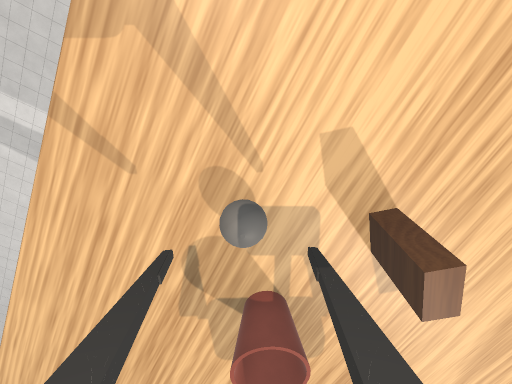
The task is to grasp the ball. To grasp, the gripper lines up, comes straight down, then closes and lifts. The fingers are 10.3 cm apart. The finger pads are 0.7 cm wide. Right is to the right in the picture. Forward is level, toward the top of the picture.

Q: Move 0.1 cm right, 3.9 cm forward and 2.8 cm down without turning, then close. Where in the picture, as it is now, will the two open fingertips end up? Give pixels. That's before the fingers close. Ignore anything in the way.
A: (177, 191) and (304, 189)

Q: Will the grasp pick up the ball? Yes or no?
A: No
